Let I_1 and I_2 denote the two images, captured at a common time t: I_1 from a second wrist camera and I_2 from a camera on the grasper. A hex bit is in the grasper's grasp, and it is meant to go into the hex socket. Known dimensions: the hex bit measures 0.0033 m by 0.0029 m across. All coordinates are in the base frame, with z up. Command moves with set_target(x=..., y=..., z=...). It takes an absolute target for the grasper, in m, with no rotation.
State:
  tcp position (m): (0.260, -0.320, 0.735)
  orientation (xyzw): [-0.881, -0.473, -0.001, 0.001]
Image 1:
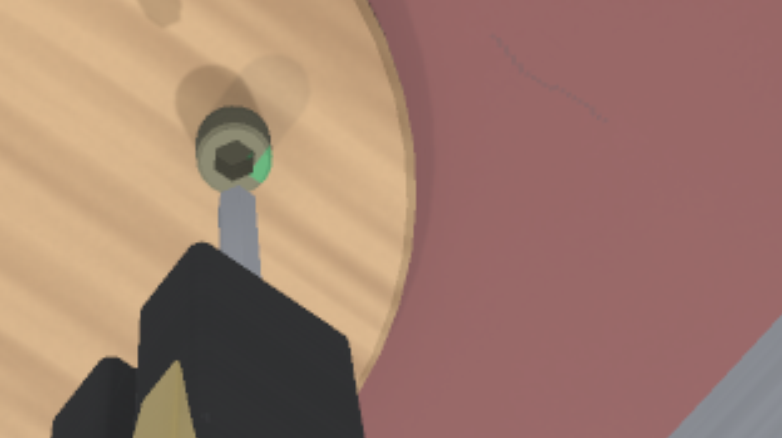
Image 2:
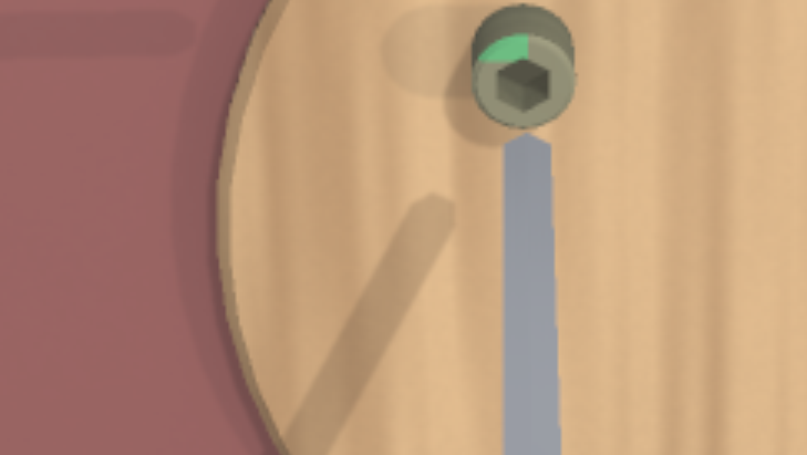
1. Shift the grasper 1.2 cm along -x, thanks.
set_target(x=0.248, y=-0.320, z=0.735)
